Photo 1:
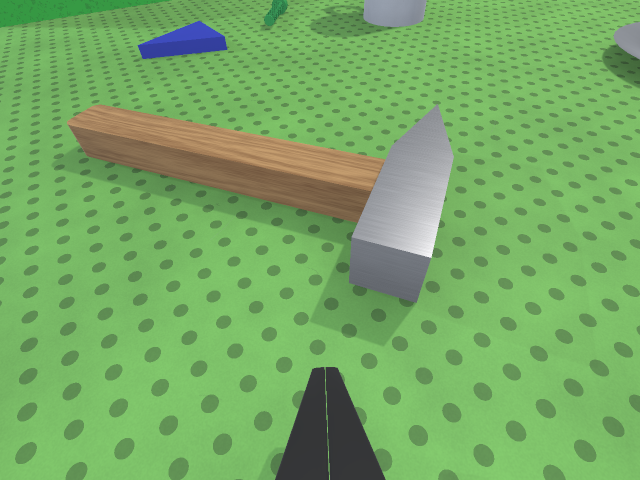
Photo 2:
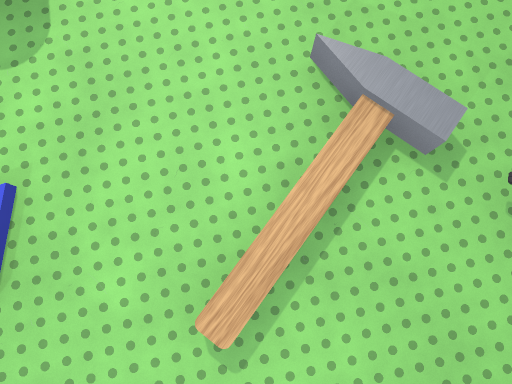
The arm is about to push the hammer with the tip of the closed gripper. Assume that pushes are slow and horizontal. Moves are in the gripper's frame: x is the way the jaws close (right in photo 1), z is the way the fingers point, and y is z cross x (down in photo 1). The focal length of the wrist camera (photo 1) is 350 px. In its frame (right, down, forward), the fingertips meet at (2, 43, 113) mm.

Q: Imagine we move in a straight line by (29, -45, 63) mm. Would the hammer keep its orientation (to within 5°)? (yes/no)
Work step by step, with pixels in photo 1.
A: The push goes from (325, 374) to (379, 208).
In photo 1, it goes mostly up.
The center of mass is at (386, 194). Projected to the push's height, it's at (388, 182).
The push's line passes through the center of mass.
Pushing up, through the center of mass, slides it with almost no turn.
Answer: yes
